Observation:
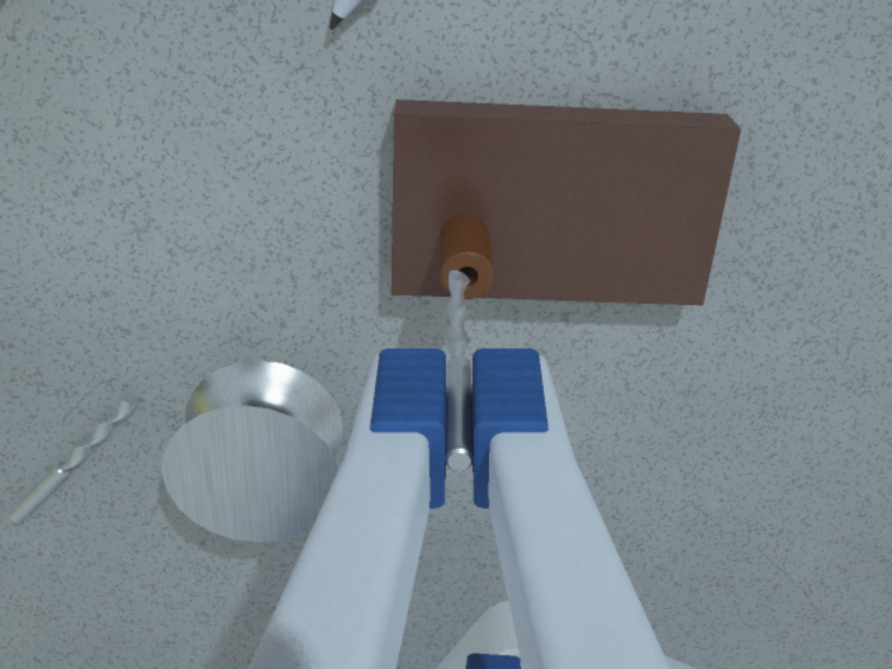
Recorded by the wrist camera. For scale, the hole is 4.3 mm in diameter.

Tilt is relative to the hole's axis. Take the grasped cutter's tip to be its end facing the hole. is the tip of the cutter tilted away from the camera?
no

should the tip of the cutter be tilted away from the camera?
yes

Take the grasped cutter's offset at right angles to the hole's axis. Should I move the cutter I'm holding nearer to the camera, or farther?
I should move it farther.

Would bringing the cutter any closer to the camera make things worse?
Yes

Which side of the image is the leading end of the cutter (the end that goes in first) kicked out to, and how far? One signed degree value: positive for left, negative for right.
-1.5°

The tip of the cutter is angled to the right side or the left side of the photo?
It is angled to the right side.

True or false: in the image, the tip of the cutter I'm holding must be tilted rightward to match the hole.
False

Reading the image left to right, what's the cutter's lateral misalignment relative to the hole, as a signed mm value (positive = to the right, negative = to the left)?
-2 mm

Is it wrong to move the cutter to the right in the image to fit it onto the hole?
No

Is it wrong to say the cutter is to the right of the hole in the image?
Yes
